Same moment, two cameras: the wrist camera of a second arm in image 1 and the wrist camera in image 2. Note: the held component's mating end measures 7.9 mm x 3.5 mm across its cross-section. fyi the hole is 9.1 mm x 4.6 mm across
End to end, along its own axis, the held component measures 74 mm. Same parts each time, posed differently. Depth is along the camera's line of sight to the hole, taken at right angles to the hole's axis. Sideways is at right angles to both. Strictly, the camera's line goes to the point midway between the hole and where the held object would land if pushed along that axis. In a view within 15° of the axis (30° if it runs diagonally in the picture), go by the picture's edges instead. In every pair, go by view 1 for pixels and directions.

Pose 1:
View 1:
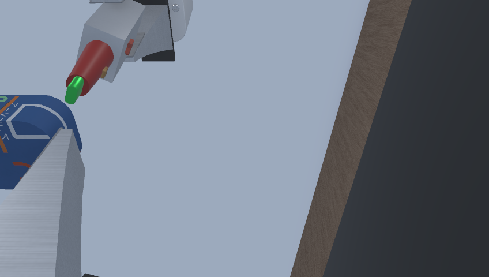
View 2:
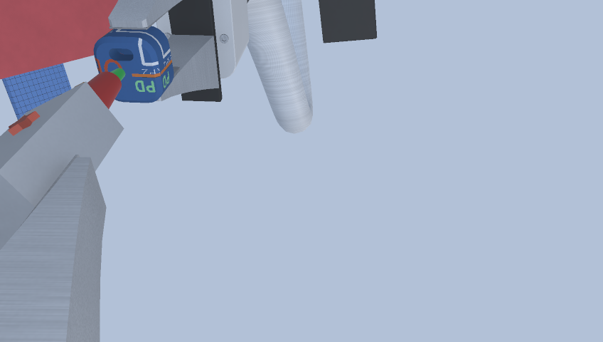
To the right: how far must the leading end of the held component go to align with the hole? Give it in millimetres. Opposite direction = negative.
+3.7
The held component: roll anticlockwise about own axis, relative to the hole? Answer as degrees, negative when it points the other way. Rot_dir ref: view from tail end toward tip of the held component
+26.0
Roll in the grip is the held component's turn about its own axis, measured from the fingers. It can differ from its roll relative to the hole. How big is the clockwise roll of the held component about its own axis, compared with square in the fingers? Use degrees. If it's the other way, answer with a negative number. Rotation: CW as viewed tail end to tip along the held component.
-26.0
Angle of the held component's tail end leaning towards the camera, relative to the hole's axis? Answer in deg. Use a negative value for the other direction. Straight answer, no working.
+1.7

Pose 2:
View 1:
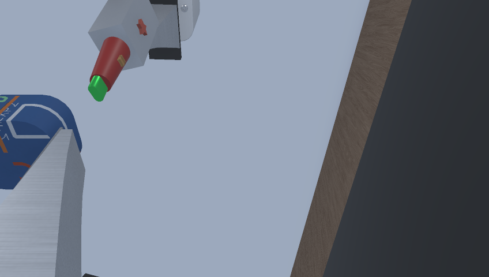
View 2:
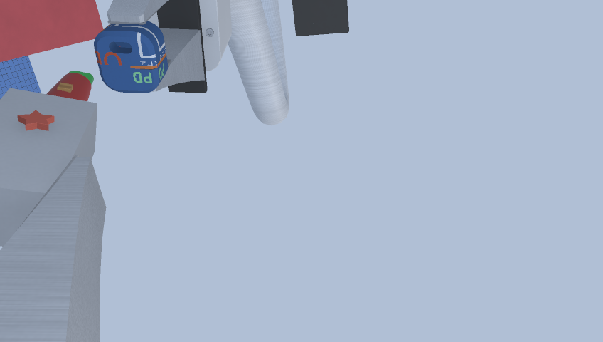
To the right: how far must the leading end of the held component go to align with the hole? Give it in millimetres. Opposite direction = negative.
-2.5
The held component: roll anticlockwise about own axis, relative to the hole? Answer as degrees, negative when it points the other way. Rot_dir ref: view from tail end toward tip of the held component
-14.5
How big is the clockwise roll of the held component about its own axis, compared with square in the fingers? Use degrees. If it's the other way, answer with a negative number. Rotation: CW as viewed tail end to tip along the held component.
+16.2
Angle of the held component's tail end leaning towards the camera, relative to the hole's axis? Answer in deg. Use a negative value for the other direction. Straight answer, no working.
+7.7

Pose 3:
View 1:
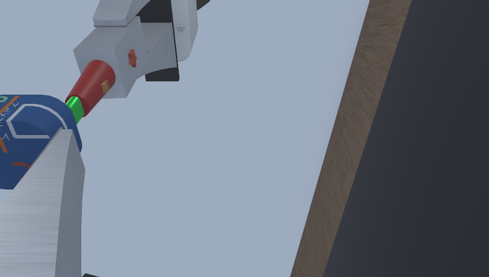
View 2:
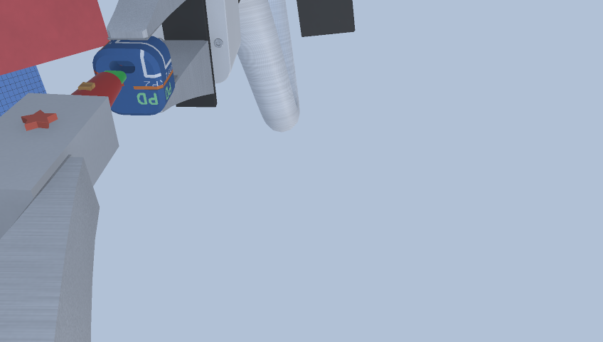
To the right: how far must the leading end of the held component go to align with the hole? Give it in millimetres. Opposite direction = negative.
0.0
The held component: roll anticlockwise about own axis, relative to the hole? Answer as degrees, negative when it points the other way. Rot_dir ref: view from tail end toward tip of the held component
-2.3
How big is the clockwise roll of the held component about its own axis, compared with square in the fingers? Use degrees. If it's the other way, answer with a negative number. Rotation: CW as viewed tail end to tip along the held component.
+2.3
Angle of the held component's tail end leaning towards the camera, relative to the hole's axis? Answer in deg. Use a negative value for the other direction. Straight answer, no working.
0.0
